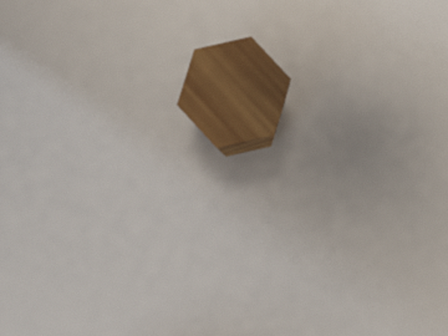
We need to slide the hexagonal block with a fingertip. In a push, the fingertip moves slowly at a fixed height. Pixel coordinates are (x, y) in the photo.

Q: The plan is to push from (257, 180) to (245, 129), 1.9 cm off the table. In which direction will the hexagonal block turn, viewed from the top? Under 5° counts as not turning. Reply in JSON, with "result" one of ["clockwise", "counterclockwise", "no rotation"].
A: {"result": "no rotation"}
